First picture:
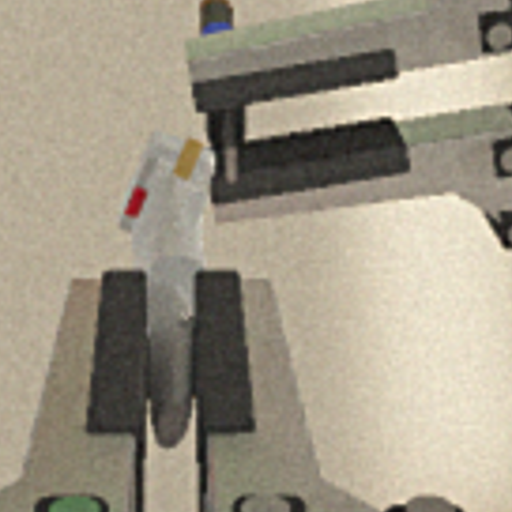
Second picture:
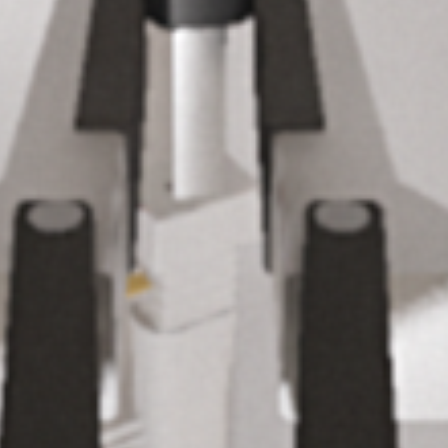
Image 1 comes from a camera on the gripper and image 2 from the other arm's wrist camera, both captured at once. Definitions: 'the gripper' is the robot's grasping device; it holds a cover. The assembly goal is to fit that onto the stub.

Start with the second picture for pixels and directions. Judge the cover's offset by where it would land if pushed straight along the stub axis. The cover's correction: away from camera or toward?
Toward the camera.

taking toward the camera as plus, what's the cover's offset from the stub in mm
-11.3 mm

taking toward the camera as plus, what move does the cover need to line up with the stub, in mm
+11.3 mm

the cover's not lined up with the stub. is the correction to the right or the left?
to the right

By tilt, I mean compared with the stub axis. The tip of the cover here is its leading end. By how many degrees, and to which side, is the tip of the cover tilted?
1.7° to the right
